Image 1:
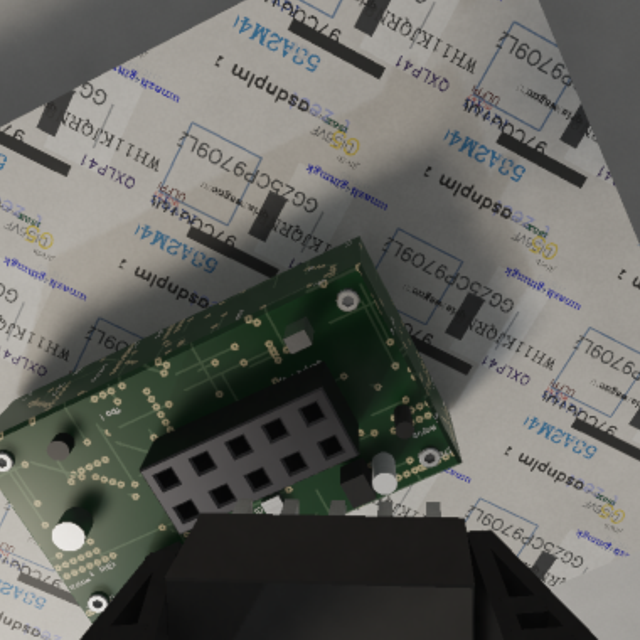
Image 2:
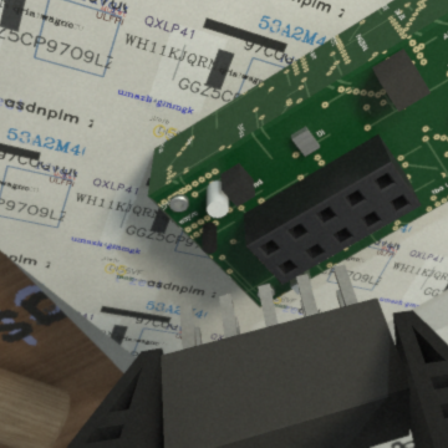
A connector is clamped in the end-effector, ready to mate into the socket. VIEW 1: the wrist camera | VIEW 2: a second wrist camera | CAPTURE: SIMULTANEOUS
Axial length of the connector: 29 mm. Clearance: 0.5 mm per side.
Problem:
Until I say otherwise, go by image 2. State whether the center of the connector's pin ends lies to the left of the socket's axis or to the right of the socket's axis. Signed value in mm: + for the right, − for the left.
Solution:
-17.9
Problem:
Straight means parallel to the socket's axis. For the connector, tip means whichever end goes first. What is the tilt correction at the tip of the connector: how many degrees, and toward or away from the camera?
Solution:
8° away from the camera
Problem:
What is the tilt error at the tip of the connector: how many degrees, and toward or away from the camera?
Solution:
8° toward the camera
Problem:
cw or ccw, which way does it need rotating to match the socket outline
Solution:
ccw
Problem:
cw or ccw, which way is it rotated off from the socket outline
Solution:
cw
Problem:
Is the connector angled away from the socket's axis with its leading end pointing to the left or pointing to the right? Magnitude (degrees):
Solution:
Left, 4 degrees
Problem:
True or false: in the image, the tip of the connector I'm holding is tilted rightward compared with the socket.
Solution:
False
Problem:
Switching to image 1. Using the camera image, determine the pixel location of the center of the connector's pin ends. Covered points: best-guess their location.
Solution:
(339, 529)
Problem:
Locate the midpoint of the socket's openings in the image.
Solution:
(248, 463)
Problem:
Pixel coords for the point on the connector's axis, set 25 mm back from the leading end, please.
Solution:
(322, 621)
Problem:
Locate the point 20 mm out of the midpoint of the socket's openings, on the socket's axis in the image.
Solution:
(233, 528)
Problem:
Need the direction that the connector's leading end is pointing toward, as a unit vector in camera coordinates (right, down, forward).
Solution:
[0.07, -0.11, 0.99]
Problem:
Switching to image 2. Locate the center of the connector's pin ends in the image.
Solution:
(267, 300)
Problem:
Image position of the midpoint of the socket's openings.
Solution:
(334, 226)
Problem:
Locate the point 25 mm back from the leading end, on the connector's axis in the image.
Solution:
(291, 421)
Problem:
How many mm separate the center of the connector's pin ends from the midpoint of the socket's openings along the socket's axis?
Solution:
19.2 mm
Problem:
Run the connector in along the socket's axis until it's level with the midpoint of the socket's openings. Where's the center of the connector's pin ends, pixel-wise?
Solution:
(260, 237)
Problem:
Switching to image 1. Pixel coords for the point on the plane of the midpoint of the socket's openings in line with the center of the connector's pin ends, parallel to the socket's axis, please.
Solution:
(340, 466)
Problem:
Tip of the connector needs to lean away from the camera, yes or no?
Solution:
No
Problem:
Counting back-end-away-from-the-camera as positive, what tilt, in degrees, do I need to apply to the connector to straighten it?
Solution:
7 degrees
